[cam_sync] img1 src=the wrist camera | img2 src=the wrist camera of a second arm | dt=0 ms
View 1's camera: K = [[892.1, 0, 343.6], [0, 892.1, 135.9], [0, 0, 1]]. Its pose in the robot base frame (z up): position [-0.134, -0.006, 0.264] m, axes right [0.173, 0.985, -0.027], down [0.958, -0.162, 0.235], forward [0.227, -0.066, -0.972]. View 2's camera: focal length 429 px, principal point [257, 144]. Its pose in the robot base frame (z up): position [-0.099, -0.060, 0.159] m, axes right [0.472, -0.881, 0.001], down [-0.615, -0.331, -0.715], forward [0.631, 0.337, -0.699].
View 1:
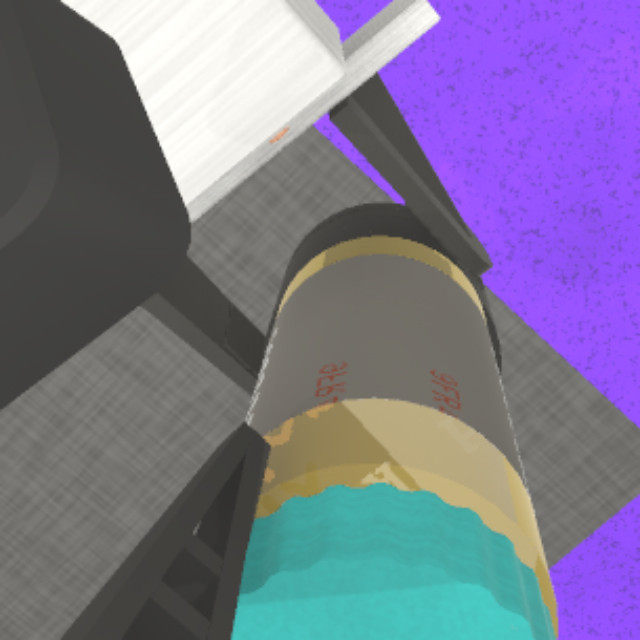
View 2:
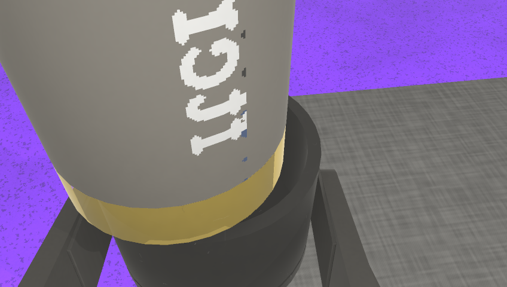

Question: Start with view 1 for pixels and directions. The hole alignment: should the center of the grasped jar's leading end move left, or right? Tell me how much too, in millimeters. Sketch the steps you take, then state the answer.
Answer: Leading end at [380, 332], hole at [381, 364]
Gap along the axis ≈ 2.7 mm
Pushed straight in, it lands at [381, 326]
Its miss has a component of 1.3 px left
Scale that way ≈ 4.78 px/mm
Offset = 1.3 / 4.78 = 0.3 mm
Answer: 0.3 mm right
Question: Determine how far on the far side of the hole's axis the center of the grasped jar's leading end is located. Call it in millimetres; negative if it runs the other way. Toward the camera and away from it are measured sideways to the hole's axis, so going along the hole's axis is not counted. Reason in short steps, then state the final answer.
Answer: View 1: leading end at [380, 332], hole at [381, 364]
View 2: leading end at [177, 157], hole at [206, 142]
Let g be the gap along the axis, d the offset away from view 1's camera, and s the offset to the right in view 1
s ≈ -0.3 mm
In view 1 it looks -6.4 mm out along the axis: 0.45 g + 0.89 d = -6.4
In view 2 it looks -2.3 mm out along the axis: 0.7 g + 0.48 d + 0.53 s = -2.3
Solving: g = 2.9 mm, d = -8.6 mm
Answer: -8.6
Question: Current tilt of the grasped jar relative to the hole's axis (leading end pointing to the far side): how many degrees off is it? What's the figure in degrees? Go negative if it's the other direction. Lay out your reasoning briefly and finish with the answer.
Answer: Leading end at [380, 332]
50 mm back along its center line: [377, 474]
If it were straight, that would be at [377, 474]
The difference has a component of 0.0 px to the far side
At about 5.93 px/mm, that's 0.0 / 5.93 = 0.0 mm
Its back end leans asin(0.0 / 50) = 0° that way
Answer: 0
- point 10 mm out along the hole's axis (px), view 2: [202, 108]
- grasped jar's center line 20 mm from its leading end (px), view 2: [163, 78]
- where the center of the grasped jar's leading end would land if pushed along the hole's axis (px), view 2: [179, 166]
